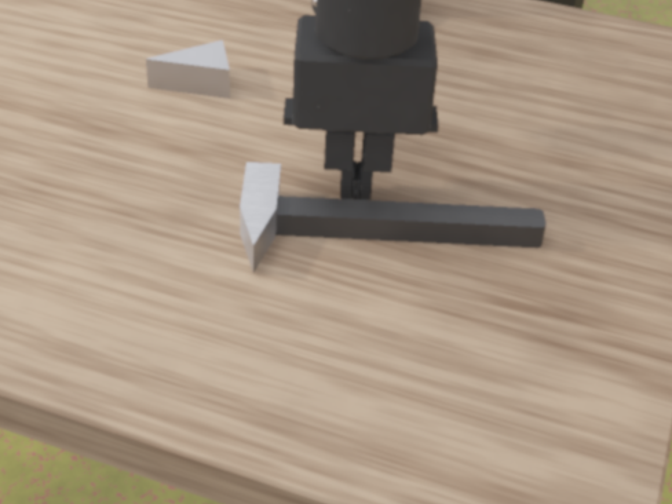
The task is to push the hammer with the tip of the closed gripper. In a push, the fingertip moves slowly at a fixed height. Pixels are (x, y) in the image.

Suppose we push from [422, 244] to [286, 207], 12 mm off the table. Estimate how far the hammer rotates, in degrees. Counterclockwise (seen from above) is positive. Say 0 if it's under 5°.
38
